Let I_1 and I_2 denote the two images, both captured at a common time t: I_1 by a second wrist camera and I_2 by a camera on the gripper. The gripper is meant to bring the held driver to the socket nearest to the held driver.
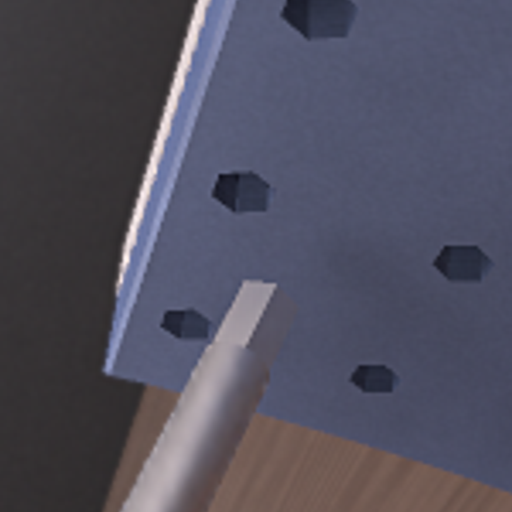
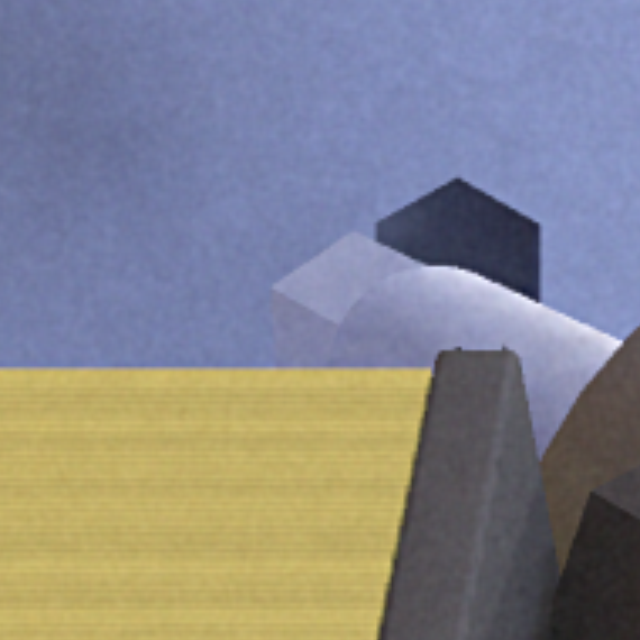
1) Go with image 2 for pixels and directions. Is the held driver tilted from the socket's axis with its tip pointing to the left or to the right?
Left
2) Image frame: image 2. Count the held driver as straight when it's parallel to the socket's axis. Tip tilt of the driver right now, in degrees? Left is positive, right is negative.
+15°
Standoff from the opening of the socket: 14.8 mm
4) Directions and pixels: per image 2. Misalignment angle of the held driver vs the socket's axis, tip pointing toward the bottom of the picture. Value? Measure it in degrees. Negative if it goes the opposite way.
0
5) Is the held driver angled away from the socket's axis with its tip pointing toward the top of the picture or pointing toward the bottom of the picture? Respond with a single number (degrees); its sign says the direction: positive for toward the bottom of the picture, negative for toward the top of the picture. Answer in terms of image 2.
0
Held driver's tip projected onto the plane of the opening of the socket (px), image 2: (356, 265)
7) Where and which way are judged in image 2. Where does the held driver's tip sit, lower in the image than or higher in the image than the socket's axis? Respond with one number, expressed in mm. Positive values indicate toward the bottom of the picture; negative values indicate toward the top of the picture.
-0.3
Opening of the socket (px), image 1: (243, 192)
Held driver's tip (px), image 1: (268, 300)
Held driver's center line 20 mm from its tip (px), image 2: (519, 417)
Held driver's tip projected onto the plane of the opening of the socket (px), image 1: (277, 203)
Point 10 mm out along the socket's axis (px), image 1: (236, 256)
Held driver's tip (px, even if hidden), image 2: (355, 327)
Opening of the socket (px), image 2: (458, 269)
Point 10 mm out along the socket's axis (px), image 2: (464, 310)
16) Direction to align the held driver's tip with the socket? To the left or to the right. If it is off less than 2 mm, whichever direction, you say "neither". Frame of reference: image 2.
Right
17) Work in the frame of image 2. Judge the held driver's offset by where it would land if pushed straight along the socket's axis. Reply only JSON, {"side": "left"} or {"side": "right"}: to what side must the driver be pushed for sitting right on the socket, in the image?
{"side": "right"}
